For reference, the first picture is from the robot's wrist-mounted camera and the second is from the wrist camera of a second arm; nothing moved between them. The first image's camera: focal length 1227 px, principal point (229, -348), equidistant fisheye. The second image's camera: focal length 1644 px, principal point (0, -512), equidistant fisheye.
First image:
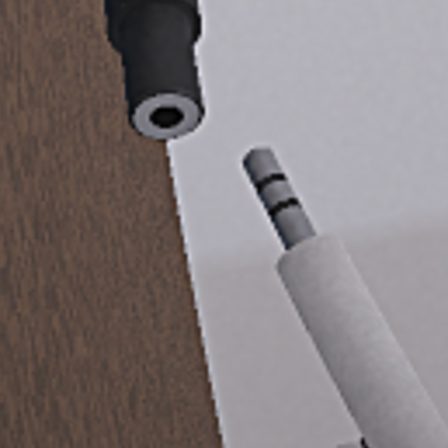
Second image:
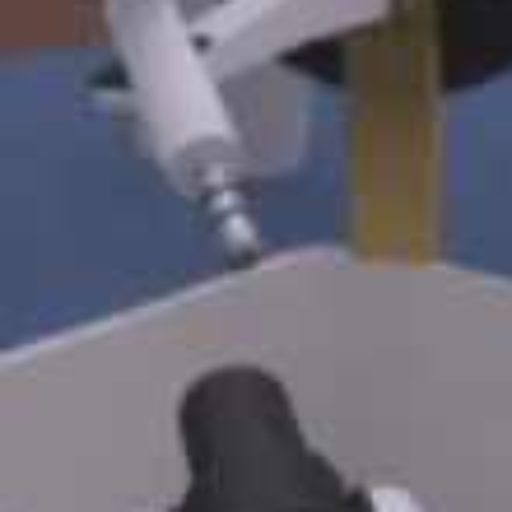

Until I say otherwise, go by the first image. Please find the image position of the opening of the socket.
(166, 116)
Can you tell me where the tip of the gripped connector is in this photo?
(255, 154)
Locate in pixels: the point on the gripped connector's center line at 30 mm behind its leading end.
(378, 385)
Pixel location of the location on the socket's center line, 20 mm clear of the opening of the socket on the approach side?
(186, 254)
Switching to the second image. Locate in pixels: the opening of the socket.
(233, 410)
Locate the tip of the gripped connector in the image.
(246, 259)
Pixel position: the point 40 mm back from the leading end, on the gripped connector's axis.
(147, 28)
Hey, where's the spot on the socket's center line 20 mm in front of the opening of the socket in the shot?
(201, 302)
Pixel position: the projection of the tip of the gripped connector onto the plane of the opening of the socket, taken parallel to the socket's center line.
(265, 311)
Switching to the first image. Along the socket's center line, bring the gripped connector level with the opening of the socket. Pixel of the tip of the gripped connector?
(242, 91)
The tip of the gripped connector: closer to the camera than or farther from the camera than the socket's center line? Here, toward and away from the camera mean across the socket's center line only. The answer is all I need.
Closer
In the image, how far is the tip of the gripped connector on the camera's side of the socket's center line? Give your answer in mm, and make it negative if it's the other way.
2
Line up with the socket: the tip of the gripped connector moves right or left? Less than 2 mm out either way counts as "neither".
Left
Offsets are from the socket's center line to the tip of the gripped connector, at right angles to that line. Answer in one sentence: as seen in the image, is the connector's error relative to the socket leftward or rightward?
Its error is rightward.
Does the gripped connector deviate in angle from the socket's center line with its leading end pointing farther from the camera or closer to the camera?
Closer
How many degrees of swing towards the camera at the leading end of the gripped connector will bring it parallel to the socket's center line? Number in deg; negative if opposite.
-7
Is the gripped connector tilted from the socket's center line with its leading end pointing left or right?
Left
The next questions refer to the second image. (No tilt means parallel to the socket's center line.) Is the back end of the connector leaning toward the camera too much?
Yes
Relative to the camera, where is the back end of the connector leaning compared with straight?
Toward the camera
